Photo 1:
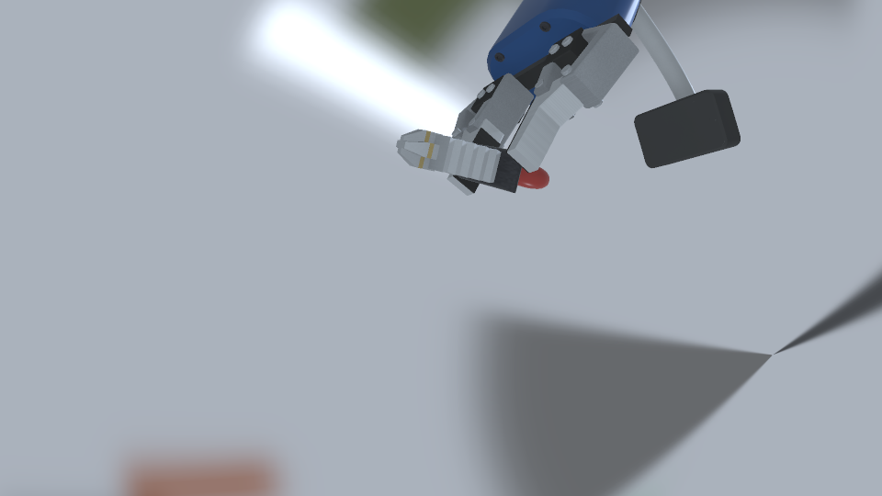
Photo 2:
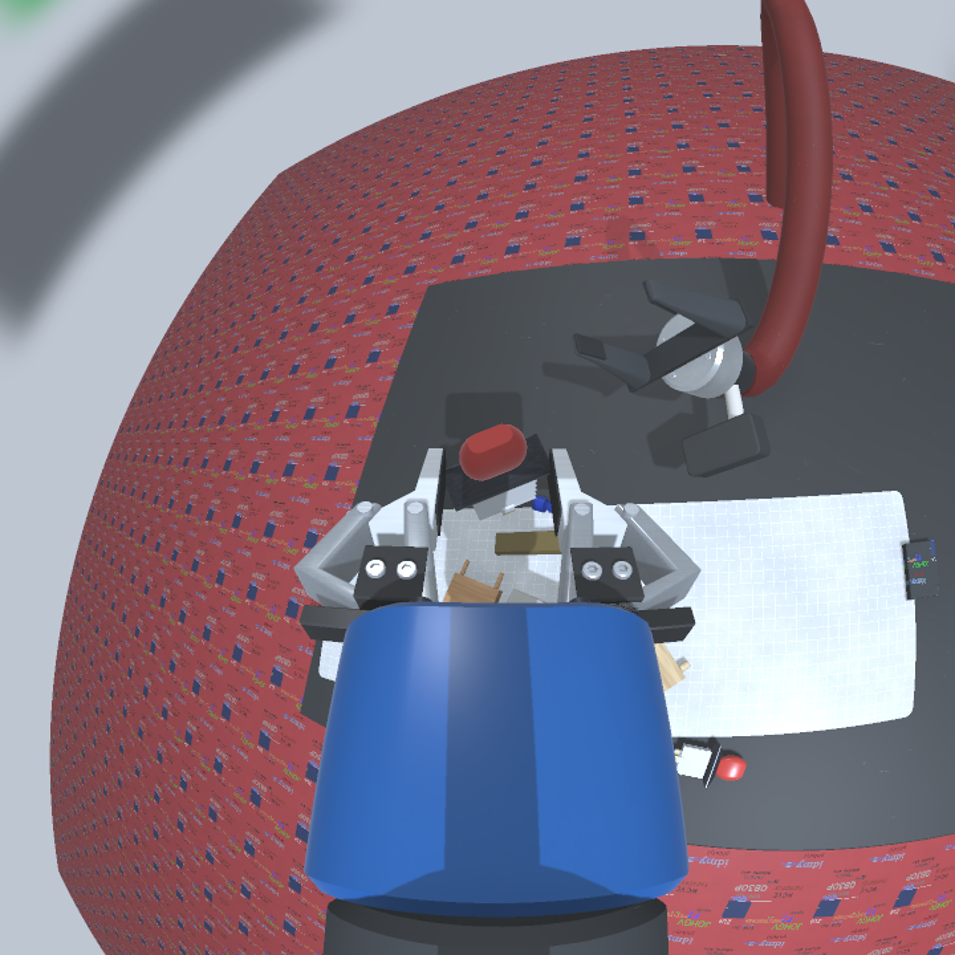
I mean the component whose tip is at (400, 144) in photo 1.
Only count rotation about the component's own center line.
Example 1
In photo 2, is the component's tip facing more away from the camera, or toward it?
away
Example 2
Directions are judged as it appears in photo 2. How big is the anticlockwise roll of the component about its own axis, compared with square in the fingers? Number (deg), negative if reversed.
22
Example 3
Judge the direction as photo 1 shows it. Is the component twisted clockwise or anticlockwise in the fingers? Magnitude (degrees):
clockwise, 22°
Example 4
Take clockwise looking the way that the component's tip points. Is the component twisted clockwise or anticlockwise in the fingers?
anticlockwise
